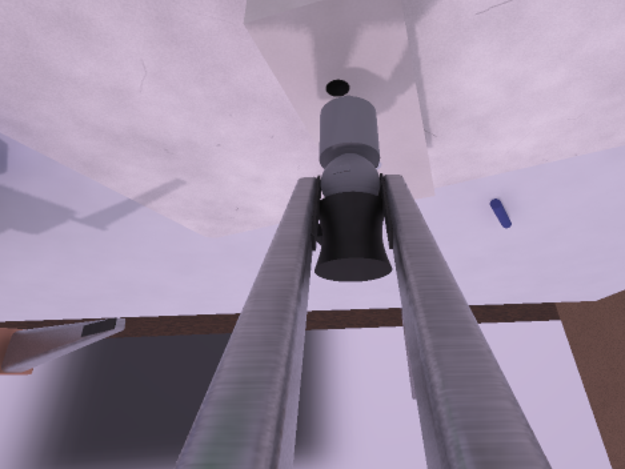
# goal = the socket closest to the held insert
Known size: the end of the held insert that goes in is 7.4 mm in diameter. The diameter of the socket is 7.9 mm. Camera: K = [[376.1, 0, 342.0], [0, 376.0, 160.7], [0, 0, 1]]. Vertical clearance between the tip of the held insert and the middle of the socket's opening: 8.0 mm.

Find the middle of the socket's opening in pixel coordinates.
(337, 88)

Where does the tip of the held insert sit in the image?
(347, 102)

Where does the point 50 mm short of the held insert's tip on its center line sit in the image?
(352, 262)

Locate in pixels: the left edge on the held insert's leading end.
(337, 103)

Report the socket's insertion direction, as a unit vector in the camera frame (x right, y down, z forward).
[-0.05, -0.83, 0.55]

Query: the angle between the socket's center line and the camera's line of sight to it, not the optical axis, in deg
46°

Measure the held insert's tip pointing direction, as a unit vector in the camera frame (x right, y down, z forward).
[-0.02, -0.83, 0.55]

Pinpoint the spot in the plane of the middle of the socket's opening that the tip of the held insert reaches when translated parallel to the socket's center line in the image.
(346, 84)

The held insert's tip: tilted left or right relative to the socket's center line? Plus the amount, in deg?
Right, 2°

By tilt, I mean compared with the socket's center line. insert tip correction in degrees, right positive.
-2

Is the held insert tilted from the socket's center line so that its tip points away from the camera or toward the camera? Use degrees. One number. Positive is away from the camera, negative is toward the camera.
0

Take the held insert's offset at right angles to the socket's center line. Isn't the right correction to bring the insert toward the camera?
No

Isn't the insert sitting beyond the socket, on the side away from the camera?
No
